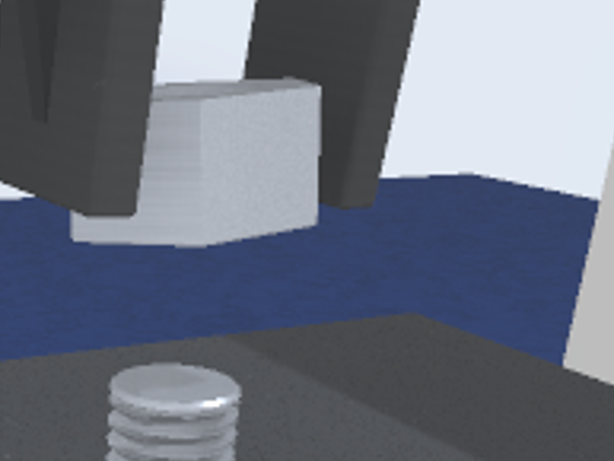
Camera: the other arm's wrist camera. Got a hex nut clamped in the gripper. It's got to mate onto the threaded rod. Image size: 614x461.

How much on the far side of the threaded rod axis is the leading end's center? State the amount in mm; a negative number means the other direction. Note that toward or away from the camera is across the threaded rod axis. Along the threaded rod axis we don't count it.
-0.1
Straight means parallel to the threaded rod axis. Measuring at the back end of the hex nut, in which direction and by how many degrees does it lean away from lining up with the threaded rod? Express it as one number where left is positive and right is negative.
+5°
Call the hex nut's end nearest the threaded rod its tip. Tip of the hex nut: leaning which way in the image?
Right
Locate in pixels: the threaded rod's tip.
[175, 382]
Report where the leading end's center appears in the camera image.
[187, 222]
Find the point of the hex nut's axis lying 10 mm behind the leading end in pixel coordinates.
[185, 146]
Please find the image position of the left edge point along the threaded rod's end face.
[114, 379]
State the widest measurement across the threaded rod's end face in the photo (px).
123
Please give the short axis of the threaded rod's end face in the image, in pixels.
38
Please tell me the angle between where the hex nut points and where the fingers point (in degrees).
10
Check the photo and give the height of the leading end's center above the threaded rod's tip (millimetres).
23.2
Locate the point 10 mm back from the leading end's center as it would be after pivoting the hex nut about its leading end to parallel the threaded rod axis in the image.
[192, 146]
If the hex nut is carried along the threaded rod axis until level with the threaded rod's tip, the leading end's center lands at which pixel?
[176, 383]
